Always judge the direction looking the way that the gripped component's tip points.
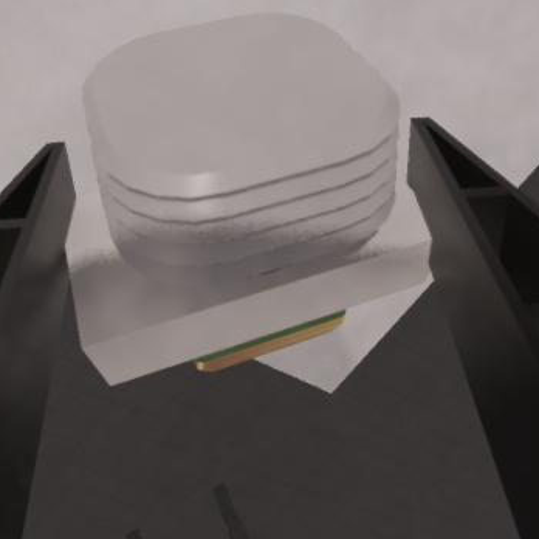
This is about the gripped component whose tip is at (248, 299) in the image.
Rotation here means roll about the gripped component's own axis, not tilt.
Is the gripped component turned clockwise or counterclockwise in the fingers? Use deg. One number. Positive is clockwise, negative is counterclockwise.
-16
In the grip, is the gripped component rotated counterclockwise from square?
Yes
